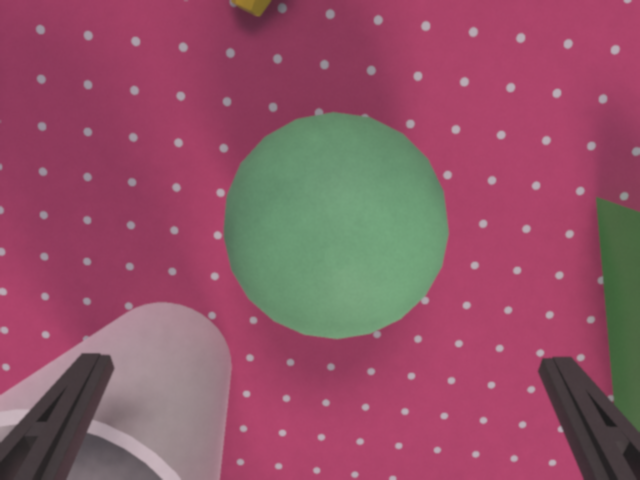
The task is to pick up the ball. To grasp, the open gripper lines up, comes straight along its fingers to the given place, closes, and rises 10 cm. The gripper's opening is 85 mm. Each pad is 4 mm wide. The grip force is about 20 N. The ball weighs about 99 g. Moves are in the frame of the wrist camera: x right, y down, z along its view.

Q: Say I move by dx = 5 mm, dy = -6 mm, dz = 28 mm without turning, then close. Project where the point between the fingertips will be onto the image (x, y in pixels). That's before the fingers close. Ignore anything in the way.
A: [344, 313]

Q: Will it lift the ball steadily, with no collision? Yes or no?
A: No

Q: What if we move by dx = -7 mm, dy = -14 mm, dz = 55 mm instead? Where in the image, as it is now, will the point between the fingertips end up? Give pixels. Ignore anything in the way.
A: [299, 273]

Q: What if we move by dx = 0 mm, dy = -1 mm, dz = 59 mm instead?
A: [323, 315]

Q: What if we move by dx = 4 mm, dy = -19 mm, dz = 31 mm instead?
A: [340, 260]

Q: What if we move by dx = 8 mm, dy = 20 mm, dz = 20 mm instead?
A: [356, 427]
